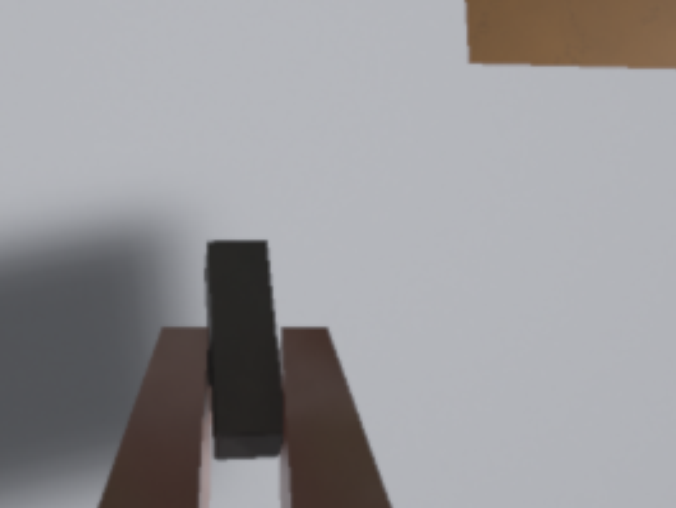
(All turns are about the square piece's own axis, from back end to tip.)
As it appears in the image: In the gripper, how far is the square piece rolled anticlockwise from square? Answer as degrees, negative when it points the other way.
-5
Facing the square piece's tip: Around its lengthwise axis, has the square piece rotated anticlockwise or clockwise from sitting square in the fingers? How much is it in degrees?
anticlockwise, 5°
